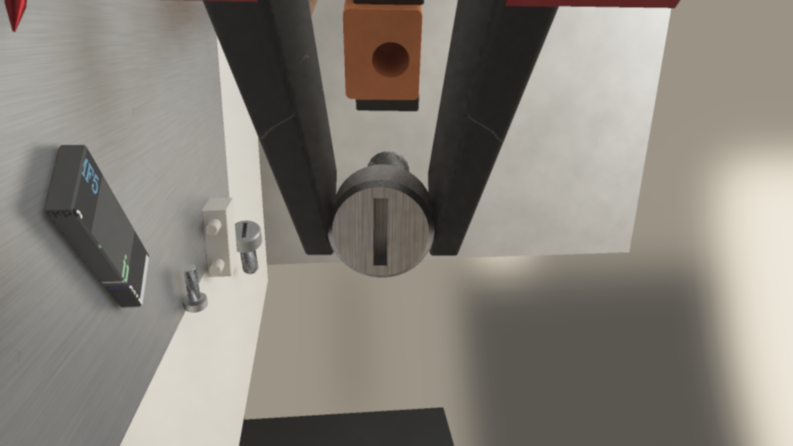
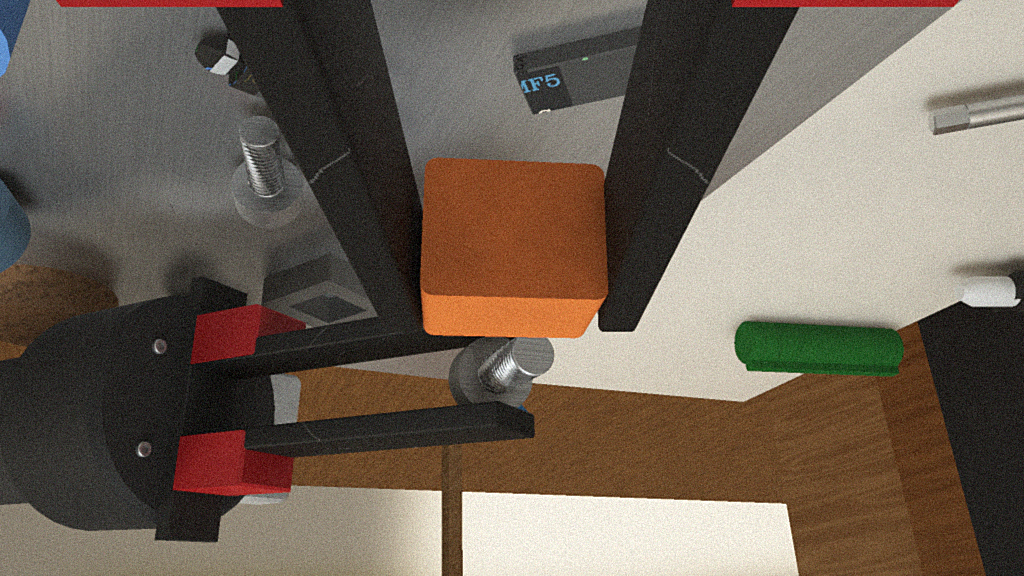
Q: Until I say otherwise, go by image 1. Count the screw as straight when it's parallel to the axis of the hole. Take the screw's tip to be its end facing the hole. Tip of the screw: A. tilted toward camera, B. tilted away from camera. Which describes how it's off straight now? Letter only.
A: B
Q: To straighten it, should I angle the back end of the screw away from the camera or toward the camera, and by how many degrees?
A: Away from the camera, 15 degrees
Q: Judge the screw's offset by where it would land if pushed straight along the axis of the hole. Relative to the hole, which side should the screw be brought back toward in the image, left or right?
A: Right
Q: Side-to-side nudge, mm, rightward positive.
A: 0.9 mm
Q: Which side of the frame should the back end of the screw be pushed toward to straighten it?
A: Right
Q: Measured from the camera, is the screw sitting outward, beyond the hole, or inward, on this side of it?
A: Outward
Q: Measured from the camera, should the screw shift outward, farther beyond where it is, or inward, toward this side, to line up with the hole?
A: Inward
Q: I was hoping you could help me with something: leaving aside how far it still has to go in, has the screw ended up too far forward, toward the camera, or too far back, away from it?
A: back
